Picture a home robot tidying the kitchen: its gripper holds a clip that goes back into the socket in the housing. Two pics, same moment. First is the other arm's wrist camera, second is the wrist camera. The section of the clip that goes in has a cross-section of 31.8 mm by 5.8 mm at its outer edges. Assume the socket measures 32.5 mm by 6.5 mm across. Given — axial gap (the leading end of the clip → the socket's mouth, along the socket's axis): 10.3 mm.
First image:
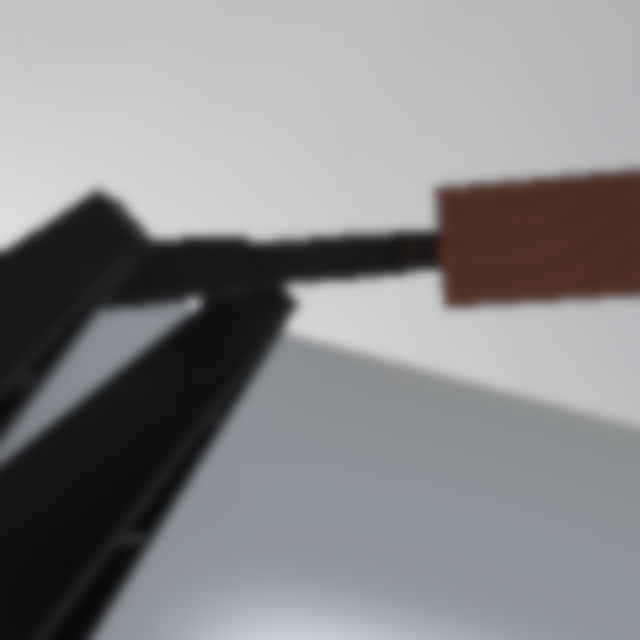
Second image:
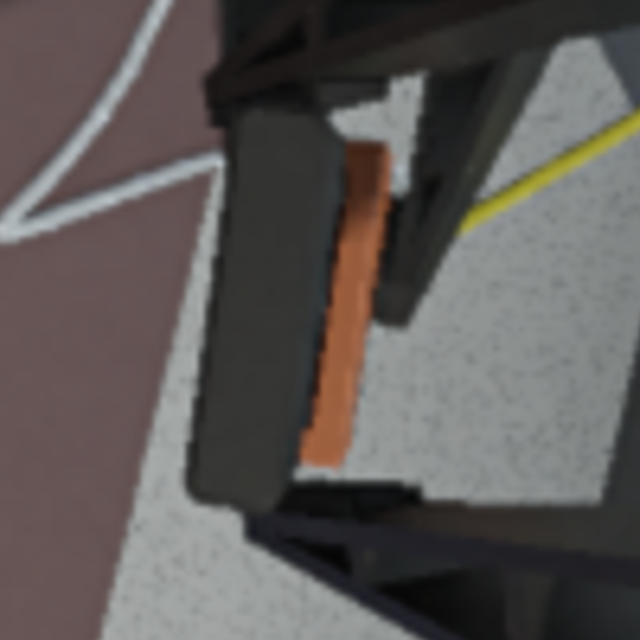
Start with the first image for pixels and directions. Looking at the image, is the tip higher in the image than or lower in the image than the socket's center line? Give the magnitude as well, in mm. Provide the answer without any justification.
lower, 0.3 mm

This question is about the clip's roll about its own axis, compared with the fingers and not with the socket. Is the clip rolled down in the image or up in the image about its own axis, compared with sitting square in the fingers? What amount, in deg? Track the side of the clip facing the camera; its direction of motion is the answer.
down, 13.2 deg

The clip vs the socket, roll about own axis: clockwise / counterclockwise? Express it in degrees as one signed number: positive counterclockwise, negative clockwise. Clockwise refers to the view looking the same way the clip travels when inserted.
0.0
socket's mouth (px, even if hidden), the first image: (488, 244)
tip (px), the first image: (410, 252)
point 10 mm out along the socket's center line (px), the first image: (412, 250)
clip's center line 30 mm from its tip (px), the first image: (198, 268)
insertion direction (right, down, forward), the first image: [0.96, -0.06, -0.26]
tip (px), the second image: (301, 301)
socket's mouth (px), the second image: (305, 299)
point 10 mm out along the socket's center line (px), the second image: (298, 300)
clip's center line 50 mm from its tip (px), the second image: (258, 308)
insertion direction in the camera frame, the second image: [0.20, -0.09, 0.97]
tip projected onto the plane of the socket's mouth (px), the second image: (307, 299)
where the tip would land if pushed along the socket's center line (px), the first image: (488, 246)
